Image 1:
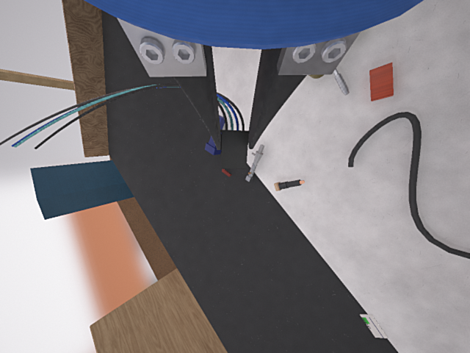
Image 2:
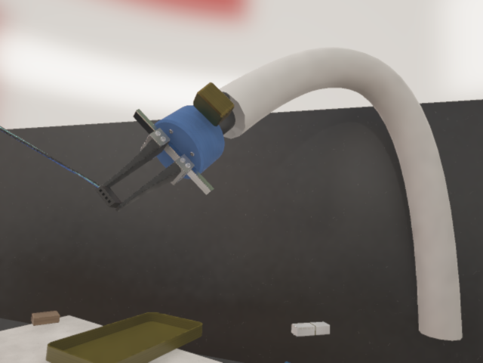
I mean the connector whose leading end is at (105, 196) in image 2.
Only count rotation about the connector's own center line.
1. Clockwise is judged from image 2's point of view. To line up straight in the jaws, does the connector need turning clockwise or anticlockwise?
anticlockwise

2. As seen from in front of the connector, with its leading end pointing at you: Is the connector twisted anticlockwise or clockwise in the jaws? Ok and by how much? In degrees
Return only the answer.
clockwise, 5°

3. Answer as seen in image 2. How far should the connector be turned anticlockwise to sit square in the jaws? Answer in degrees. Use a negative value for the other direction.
5
